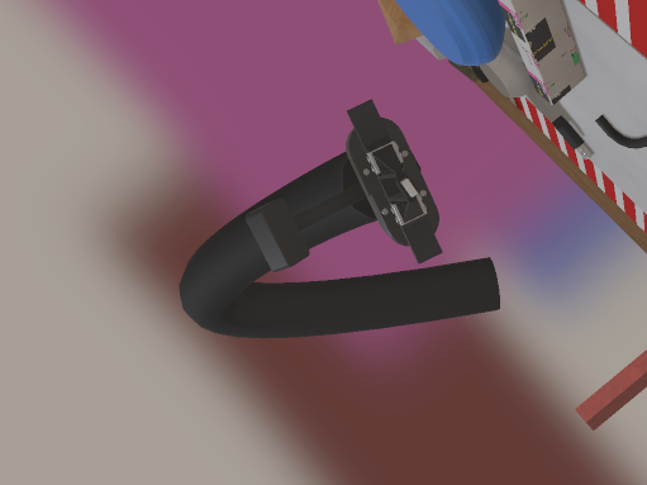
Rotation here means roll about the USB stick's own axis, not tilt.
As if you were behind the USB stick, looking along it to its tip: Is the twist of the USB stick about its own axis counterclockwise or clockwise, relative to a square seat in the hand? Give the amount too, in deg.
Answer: Clockwise, 10 deg
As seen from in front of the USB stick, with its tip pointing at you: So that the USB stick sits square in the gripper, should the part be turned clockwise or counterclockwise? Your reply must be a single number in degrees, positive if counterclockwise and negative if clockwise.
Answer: -10
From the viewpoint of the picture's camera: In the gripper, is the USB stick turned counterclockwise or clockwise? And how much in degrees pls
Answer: Counterclockwise, 10 deg
